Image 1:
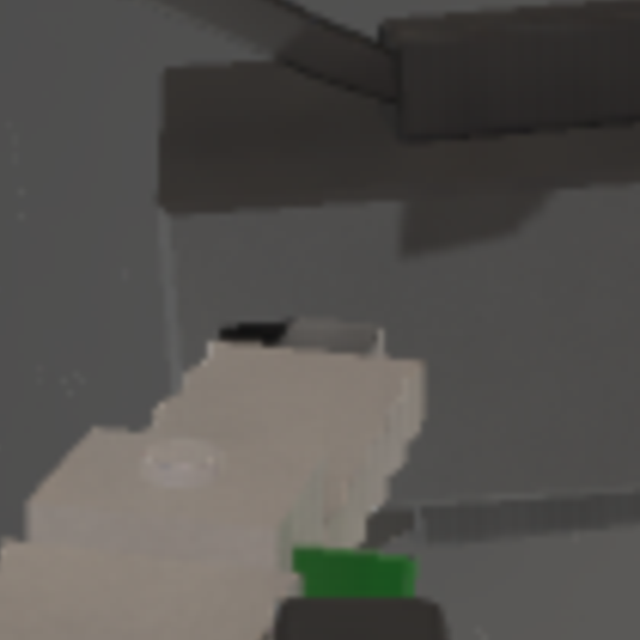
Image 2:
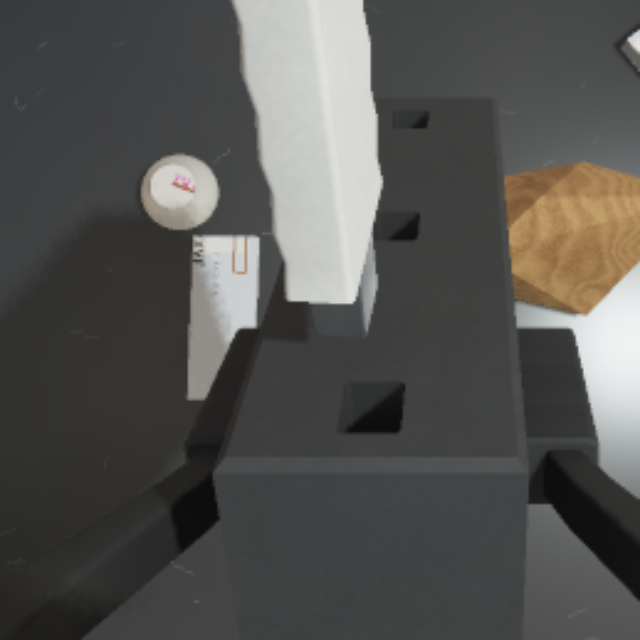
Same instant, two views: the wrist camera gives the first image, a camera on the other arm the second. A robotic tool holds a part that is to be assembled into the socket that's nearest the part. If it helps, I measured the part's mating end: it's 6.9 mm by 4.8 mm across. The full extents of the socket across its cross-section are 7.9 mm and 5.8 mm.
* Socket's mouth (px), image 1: (270, 357)
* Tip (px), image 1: (340, 350)
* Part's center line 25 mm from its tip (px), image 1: (265, 460)
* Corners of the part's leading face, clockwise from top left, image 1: (296, 316), (385, 324), (383, 384), (295, 375)
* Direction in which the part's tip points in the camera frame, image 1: [0.23, -0.36, 0.90]
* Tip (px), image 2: (346, 310)
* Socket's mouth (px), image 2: (371, 406)
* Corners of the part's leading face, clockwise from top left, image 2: (328, 282), (377, 285), (366, 339), (314, 336)
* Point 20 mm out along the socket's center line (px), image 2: (360, 211)
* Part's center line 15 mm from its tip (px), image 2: (330, 185)
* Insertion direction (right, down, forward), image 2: [0.00, 0.87, 0.50]
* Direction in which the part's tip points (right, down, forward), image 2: [0.01, 0.71, 0.71]
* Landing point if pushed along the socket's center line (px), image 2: (351, 373)
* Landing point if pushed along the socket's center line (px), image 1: (334, 323)
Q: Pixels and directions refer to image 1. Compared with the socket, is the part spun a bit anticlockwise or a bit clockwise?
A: clockwise
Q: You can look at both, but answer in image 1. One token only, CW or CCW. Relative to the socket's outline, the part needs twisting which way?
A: CCW
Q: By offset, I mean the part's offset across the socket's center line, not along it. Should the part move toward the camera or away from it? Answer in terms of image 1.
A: away
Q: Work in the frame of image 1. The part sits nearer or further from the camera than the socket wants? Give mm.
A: Nearer, 2.0 mm.
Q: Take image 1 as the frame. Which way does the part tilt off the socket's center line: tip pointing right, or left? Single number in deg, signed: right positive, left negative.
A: +15
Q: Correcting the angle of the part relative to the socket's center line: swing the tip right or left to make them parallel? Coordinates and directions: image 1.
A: Left
